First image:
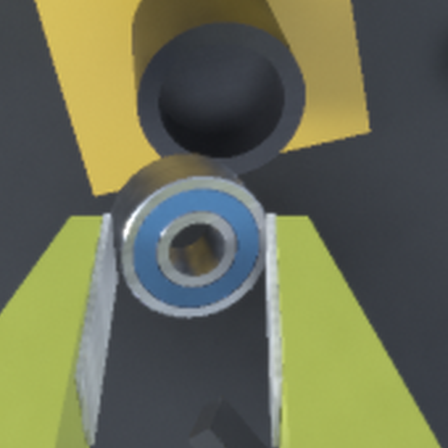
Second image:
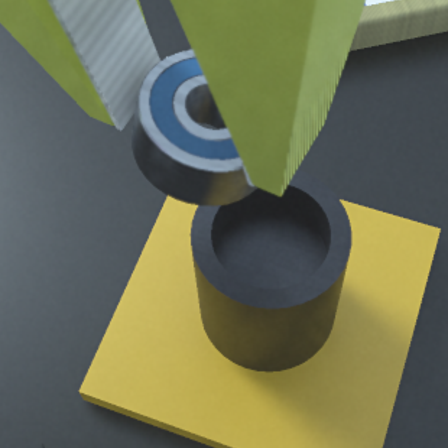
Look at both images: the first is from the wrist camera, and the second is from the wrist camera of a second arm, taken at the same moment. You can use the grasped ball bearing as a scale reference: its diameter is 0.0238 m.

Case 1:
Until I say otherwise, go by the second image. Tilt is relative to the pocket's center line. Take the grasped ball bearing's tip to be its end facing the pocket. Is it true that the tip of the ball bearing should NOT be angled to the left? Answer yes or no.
yes

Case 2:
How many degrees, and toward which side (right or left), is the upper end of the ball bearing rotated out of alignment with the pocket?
12° to the right

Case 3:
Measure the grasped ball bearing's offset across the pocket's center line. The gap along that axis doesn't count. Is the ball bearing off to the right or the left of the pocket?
It's off to the left.
